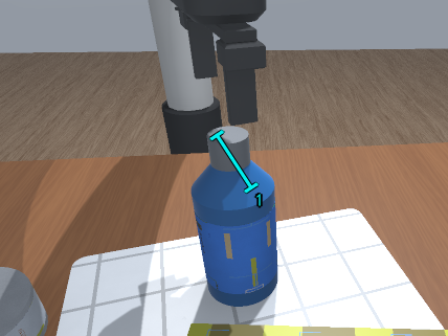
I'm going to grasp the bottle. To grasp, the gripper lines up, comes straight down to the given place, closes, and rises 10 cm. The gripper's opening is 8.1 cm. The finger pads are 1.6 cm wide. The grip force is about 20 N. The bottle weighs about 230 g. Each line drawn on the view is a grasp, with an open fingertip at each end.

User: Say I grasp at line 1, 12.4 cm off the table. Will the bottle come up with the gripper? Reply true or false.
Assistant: true
